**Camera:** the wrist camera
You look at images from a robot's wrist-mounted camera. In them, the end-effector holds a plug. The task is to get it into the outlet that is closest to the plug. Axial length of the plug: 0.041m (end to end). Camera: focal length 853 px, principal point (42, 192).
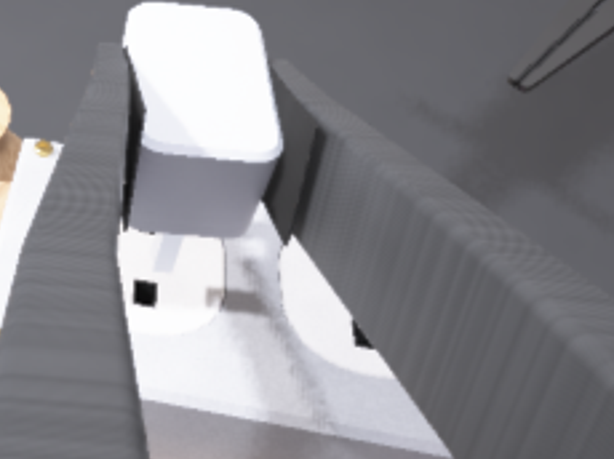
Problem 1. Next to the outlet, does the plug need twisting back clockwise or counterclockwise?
clockwise
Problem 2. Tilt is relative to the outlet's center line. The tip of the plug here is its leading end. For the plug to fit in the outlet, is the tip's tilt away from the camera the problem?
Yes
